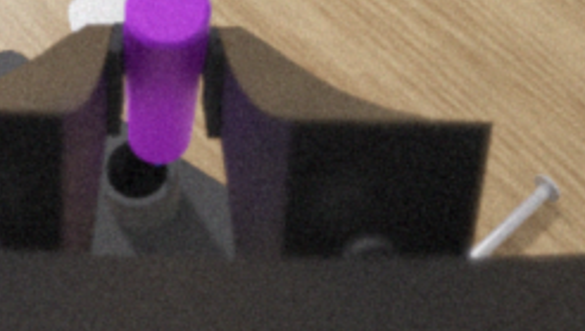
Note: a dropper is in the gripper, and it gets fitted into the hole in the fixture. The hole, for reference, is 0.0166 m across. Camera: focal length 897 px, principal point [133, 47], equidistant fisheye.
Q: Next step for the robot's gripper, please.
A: Swing the dropper's back end 3° left, pivoting on its tip. Move the dropper 6 mm left. Then push it straight in.
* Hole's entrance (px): [137, 168]
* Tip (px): [158, 162]
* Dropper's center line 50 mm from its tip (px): [162, 94]
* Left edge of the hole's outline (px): [106, 174]
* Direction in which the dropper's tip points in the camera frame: [0.01, 0.40, 0.92]
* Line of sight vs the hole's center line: 17°
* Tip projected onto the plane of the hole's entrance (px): [158, 166]
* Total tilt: 3°
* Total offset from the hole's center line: 6 mm
